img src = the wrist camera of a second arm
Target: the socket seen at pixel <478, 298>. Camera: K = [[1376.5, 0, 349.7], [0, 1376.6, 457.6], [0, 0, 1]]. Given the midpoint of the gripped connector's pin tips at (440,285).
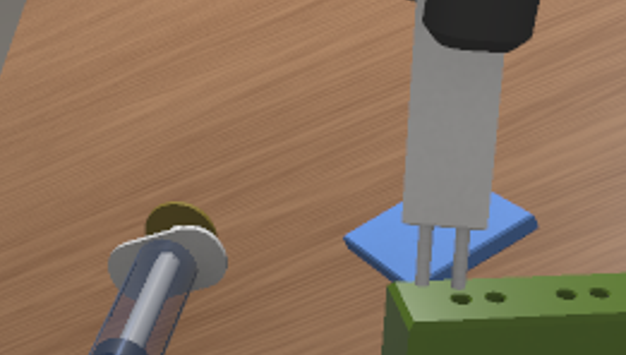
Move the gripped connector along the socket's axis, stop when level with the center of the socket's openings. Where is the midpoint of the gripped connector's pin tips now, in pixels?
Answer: (438,299)
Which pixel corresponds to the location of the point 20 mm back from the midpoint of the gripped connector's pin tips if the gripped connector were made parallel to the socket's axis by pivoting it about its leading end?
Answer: (461,83)
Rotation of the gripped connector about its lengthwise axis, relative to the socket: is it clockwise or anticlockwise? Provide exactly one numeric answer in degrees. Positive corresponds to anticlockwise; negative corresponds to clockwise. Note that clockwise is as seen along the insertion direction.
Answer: -18
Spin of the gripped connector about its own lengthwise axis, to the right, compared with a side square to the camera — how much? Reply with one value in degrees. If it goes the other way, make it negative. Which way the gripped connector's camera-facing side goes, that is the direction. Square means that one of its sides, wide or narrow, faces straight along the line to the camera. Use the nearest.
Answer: -1
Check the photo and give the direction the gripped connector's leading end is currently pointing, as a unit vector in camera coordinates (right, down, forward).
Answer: [-0.05, 0.89, 0.46]
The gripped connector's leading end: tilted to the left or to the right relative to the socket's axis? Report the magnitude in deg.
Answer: Right, 1 degree
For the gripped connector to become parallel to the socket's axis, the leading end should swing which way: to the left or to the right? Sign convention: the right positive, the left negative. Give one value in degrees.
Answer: -1
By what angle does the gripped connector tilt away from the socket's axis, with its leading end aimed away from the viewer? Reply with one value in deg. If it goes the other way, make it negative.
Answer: -7
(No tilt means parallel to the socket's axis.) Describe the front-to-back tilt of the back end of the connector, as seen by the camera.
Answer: Leaning away from the camera
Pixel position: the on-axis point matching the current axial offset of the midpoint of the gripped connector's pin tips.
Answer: (480,284)
